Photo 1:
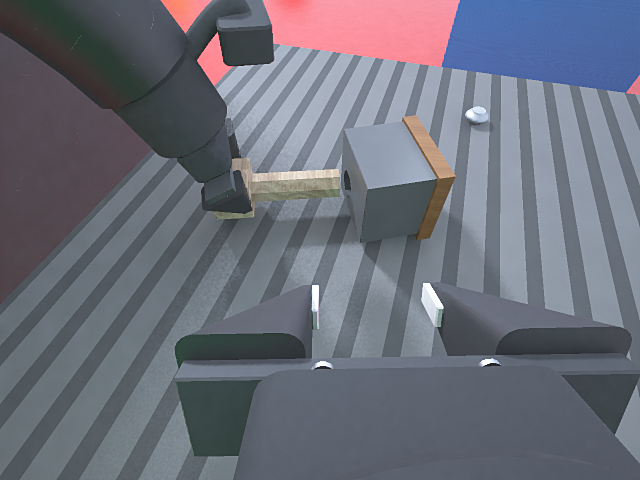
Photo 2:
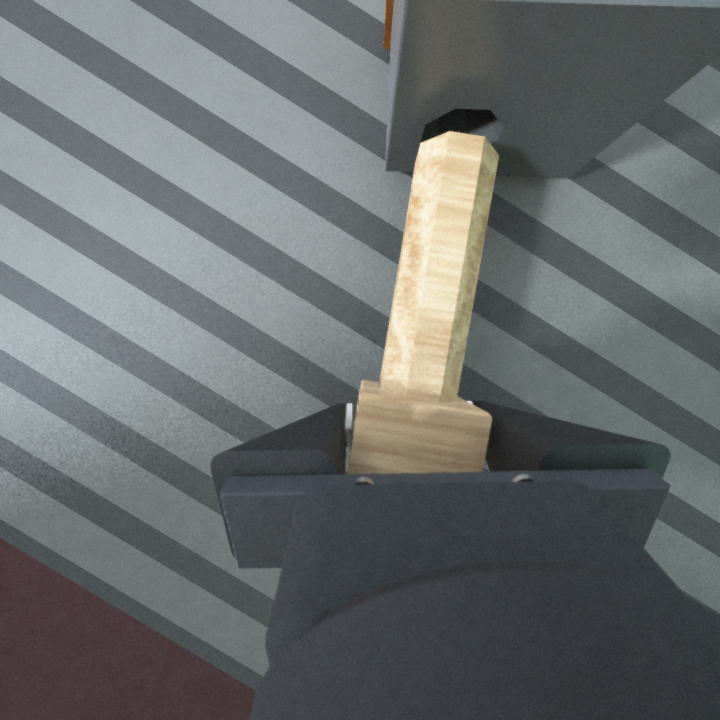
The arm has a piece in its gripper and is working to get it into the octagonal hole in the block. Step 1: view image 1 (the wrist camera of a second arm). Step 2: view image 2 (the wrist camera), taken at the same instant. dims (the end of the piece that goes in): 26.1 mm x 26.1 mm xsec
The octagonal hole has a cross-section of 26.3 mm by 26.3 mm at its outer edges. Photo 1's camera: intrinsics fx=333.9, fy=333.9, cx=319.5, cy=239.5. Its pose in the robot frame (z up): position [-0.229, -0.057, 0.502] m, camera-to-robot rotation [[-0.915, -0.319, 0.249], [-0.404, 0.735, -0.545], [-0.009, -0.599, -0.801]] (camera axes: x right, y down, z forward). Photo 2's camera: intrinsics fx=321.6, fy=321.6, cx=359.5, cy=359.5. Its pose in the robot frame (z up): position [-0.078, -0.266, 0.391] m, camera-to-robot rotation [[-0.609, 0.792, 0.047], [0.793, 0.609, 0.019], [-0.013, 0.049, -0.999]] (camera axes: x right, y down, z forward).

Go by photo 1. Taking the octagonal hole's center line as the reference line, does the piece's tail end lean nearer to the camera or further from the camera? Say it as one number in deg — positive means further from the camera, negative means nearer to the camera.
4
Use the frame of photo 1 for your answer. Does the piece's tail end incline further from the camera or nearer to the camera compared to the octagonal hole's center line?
further
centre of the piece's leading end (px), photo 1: (338, 183)
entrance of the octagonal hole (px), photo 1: (347, 184)
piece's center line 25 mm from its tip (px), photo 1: (312, 184)
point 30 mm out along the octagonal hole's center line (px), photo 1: (316, 188)
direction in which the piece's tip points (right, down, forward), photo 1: [1.00, -0.06, 0.05]
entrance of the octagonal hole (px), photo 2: (460, 136)
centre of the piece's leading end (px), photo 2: (455, 158)
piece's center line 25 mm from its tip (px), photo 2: (442, 231)
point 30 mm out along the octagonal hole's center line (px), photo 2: (455, 224)
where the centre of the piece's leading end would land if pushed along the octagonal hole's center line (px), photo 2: (456, 133)
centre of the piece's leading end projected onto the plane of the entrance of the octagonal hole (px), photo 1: (347, 181)
